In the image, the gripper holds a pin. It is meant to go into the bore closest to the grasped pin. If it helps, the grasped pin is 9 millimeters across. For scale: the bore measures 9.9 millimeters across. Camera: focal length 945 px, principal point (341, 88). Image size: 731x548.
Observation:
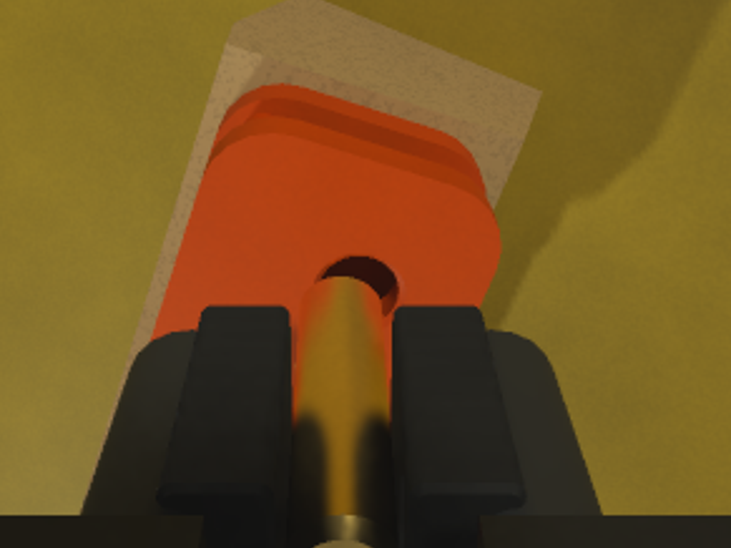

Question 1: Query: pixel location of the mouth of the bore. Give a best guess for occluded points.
(358, 294)

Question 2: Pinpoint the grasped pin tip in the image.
(340, 303)

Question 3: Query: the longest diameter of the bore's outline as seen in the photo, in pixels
81

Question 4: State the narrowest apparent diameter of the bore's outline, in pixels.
70

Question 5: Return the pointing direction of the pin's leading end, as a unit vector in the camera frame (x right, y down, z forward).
[-0.01, -0.41, 0.91]

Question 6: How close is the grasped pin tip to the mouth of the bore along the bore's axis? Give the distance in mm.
10 mm

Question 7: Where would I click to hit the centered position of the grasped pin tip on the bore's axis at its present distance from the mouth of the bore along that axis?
(360, 345)

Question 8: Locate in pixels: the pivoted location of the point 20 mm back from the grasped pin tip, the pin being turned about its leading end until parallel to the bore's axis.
(340, 427)

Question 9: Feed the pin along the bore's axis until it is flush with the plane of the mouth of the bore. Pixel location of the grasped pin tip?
(340, 256)

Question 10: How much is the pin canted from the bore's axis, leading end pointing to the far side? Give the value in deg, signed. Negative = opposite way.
-4

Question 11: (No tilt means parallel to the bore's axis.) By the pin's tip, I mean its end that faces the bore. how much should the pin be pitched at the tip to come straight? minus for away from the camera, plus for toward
-4°

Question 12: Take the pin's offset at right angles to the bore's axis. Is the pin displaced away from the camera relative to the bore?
No
